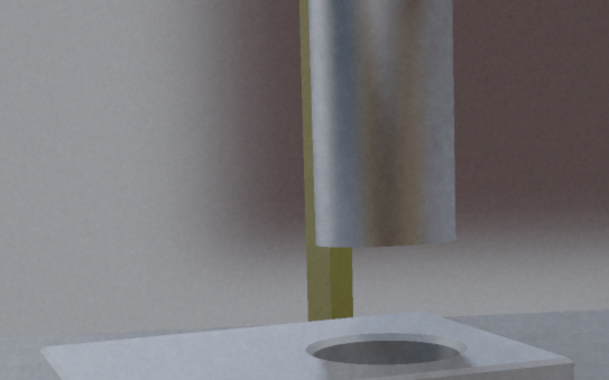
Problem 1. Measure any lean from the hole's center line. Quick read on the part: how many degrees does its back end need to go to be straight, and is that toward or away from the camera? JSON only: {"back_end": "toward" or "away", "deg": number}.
{"back_end": "toward", "deg": 2.4}
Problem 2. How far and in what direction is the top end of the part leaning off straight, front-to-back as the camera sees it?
2.4° away from the camera
